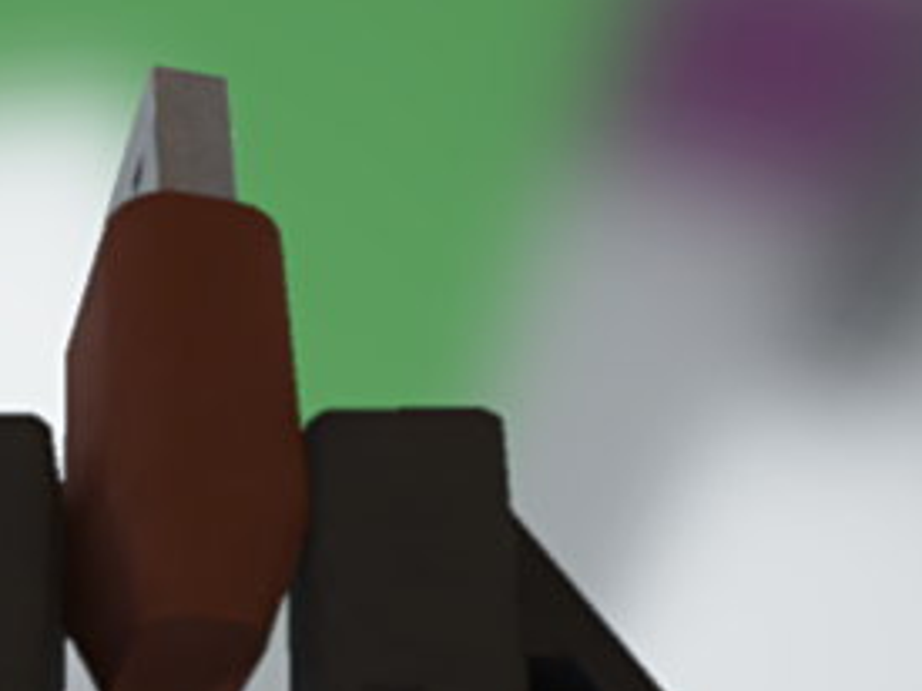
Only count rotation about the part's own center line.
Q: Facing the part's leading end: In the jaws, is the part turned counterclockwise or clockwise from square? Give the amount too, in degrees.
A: 16° counterclockwise

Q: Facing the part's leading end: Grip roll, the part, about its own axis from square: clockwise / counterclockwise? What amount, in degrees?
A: 16° counterclockwise
